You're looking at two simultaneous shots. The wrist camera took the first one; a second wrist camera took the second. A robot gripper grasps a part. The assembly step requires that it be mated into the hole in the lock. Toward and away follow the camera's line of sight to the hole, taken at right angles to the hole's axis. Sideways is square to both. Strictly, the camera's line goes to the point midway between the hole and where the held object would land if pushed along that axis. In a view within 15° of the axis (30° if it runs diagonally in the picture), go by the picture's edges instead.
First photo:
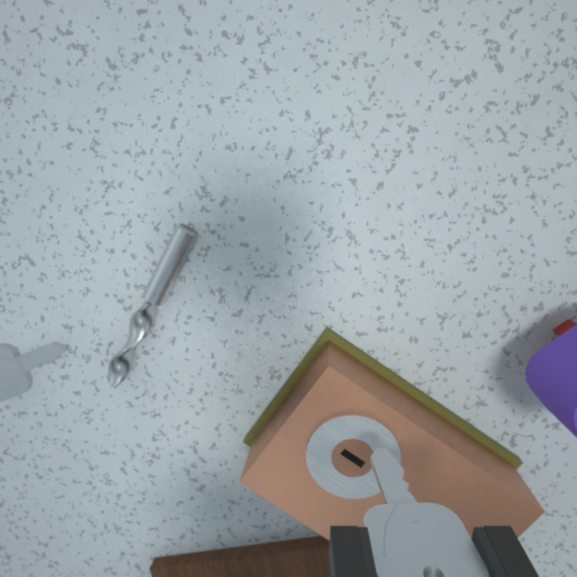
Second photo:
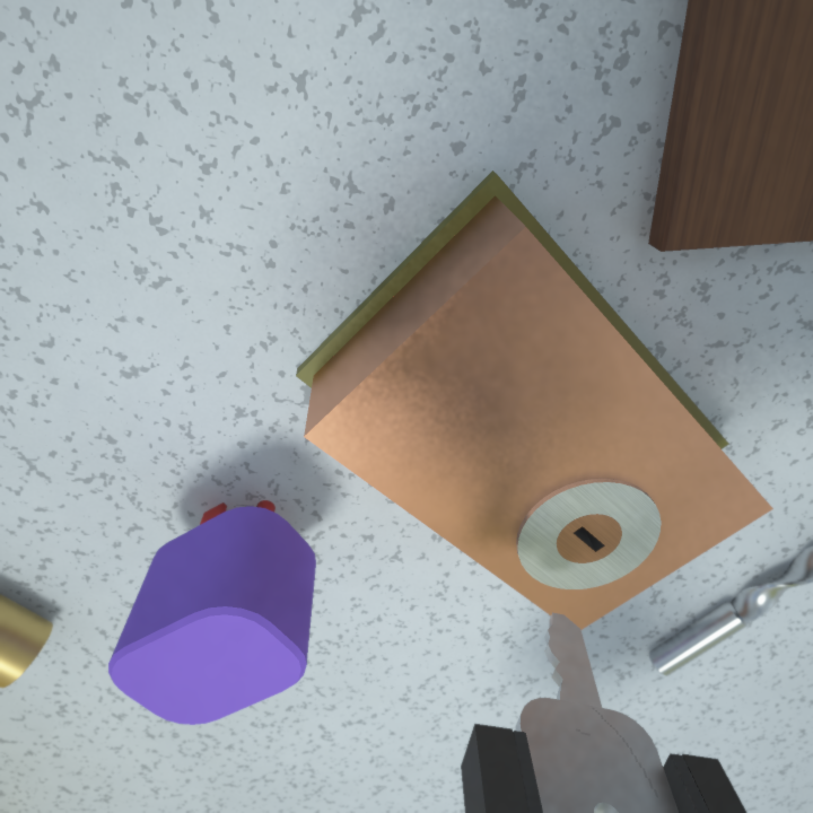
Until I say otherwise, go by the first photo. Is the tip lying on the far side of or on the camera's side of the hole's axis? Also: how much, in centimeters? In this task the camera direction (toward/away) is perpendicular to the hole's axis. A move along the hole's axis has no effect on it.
camera's side, 0.96 cm
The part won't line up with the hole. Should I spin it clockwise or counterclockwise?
Spin it 34° clockwise.
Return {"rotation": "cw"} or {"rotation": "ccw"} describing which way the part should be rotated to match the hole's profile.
{"rotation": "cw"}
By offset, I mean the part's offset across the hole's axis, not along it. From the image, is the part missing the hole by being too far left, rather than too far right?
No
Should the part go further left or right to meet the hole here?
left
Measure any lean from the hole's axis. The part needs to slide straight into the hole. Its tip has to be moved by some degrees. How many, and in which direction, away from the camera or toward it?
5 degrees, away from the camera.
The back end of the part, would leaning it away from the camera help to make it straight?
No
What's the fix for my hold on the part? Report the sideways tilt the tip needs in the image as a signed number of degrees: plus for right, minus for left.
7°
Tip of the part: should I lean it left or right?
Right.
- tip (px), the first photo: [381, 451]
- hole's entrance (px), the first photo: [352, 458]
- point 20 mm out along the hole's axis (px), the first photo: [357, 503]
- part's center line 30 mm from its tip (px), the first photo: [418, 543]
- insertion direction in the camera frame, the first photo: [0.10, -0.22, 0.97]
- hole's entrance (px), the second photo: [589, 539]
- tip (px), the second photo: [556, 617]
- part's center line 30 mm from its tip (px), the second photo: [590, 765]
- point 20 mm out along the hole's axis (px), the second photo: [626, 617]
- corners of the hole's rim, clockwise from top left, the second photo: [572, 532], [582, 526], [605, 545], [595, 552]
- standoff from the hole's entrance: 1.17 cm
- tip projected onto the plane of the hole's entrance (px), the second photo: [541, 573]
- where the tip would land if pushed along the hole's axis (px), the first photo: [377, 428]
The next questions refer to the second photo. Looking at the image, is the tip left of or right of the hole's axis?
left
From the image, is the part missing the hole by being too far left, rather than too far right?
Yes
